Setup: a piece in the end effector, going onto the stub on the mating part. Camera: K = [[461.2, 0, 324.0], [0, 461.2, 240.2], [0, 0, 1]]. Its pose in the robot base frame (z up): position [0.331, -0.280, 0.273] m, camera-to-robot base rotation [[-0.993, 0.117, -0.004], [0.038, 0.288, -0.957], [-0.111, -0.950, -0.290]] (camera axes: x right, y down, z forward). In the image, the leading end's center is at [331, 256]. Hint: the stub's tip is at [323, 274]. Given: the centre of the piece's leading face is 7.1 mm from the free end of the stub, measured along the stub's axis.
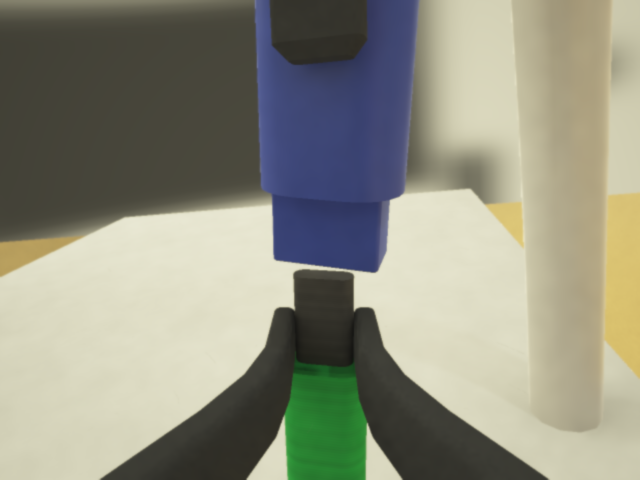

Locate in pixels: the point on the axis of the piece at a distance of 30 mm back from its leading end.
[335, 77]
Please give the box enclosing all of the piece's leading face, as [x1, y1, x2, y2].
[271, 240, 387, 274]
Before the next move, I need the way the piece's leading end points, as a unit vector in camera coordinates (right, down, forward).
[-0.01, 0.94, 0.34]
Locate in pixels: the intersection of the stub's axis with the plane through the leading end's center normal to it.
[323, 240]
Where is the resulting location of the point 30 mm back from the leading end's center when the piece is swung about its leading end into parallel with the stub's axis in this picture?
[329, 77]
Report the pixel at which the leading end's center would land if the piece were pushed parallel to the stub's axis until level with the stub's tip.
[331, 292]
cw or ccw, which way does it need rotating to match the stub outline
ccw
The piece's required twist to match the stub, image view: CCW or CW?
CCW
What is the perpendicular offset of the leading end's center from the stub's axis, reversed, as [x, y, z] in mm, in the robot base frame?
[1.2, -8.7, 0.4]
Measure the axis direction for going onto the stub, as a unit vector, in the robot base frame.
[0.10, -0.03, -0.99]
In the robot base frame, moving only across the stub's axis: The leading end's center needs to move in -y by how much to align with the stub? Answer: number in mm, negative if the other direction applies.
8.7
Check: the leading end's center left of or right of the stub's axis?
Right
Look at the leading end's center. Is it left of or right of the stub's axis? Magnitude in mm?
Right, 1.5 mm
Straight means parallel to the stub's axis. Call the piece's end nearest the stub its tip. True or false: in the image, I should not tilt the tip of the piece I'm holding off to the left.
True
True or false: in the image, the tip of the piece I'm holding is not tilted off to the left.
False
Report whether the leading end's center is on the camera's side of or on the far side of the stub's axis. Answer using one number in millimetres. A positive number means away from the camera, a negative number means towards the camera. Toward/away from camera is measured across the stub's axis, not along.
-8.6
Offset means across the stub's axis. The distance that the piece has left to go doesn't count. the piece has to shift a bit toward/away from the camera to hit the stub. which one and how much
away, 8.6 mm
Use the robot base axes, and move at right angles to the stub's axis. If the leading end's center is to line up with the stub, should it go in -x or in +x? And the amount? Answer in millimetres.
+x, 1.2 mm
